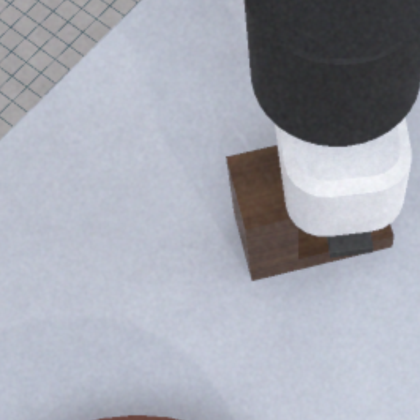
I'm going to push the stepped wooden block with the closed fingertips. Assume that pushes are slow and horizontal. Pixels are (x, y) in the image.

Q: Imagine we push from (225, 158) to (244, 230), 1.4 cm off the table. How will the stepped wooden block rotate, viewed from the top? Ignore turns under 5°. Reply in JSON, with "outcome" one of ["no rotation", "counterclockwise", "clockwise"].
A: {"outcome": "counterclockwise"}

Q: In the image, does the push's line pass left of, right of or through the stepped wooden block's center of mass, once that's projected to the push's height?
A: Left of it

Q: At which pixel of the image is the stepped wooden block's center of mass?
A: (286, 217)
